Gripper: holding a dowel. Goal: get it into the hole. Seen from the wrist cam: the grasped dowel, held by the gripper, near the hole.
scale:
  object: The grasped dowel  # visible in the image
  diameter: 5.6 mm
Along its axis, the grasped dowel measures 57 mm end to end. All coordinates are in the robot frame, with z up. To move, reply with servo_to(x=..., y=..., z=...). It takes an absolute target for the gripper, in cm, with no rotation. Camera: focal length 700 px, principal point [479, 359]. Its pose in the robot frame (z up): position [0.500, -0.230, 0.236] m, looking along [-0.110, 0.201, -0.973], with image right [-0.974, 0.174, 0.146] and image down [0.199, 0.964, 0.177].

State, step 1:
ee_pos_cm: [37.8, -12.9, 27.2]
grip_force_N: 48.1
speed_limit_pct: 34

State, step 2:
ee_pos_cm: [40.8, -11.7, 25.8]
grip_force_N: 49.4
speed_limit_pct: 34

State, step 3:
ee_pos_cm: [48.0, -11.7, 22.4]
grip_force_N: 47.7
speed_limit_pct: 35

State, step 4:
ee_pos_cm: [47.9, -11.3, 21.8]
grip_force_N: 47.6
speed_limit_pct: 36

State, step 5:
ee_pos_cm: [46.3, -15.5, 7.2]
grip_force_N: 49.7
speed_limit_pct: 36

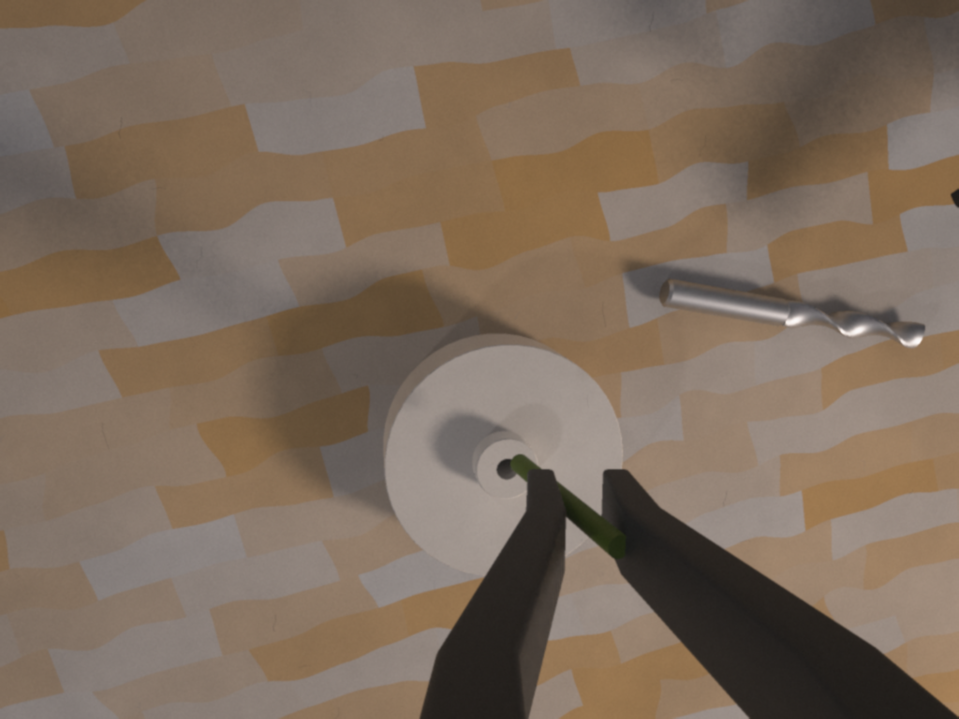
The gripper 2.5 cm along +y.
servo_to(x=46.3, y=-13.0, z=7.2)
